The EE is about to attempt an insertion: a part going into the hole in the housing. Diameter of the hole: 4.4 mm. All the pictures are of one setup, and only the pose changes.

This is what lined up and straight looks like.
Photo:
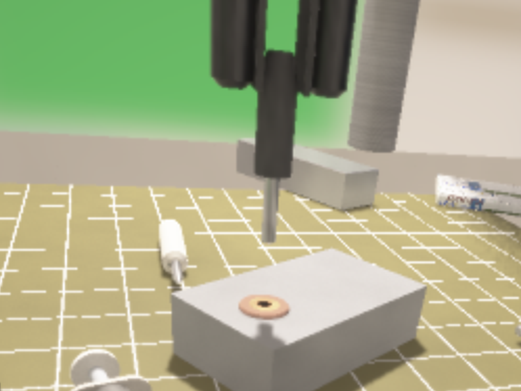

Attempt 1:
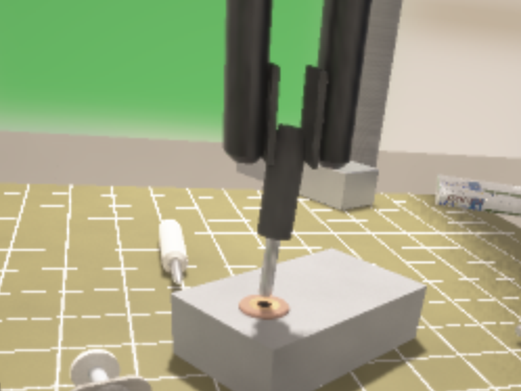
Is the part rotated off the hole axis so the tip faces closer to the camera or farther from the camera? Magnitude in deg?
Closer, 2°
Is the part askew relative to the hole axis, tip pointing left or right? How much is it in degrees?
Left, 5°
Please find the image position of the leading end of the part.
x=264, y=295
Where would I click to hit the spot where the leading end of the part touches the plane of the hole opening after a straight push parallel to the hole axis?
x=264, y=304

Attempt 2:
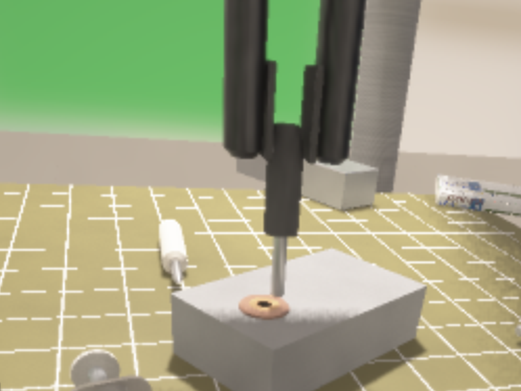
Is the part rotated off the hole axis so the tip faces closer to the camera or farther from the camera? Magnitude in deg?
Closer, 5°
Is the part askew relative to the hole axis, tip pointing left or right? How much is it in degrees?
Right, 1°
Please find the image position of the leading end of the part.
x=277, y=296
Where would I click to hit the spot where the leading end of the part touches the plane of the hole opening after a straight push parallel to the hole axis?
x=276, y=305

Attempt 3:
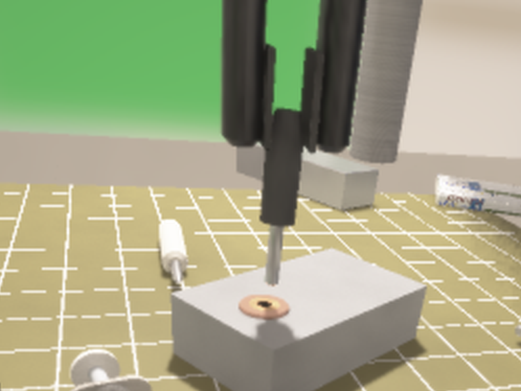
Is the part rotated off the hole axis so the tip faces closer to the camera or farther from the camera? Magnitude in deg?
Closer, 2°
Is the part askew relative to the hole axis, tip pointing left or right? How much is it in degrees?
Left, 1°
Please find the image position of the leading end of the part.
x=271, y=284
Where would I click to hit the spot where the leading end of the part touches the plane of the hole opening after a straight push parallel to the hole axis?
x=270, y=303

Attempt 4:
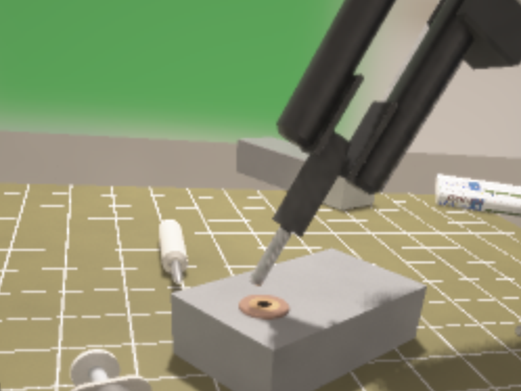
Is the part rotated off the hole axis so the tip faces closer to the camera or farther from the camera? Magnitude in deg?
Closer, 13°
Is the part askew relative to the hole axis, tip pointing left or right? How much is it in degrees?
Left, 27°
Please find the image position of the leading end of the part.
x=254, y=284
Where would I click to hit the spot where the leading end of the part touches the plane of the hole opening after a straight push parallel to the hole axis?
x=253, y=303

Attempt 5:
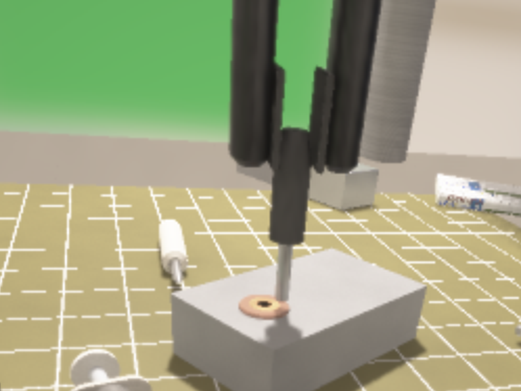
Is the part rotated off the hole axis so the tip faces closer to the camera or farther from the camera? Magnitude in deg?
0°
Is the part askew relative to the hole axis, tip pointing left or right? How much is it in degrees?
0°
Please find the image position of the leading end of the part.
x=281, y=300
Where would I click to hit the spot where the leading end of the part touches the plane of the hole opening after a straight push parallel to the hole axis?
x=280, y=308

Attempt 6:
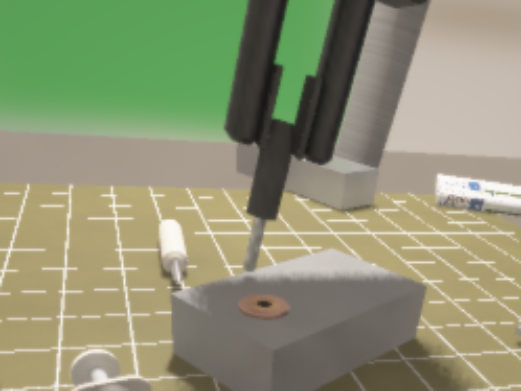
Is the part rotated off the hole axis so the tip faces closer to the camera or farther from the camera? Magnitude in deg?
Closer, 4°
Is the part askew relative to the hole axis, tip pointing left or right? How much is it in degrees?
Left, 10°
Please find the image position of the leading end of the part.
x=248, y=270
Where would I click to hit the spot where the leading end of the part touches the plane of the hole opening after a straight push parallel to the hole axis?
x=248, y=272

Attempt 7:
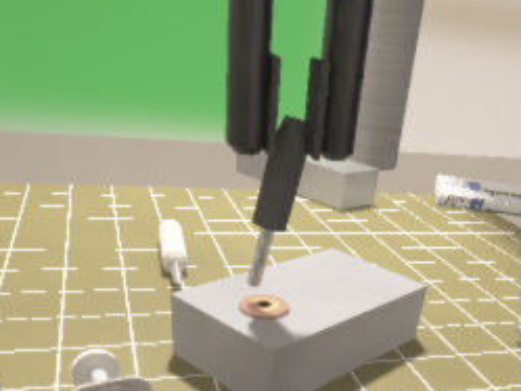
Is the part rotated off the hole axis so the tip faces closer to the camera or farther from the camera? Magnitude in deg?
Closer, 1°
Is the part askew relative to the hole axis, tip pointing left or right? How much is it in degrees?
Left, 11°
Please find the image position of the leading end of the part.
x=253, y=285
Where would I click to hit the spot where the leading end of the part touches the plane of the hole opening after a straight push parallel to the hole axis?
x=252, y=301
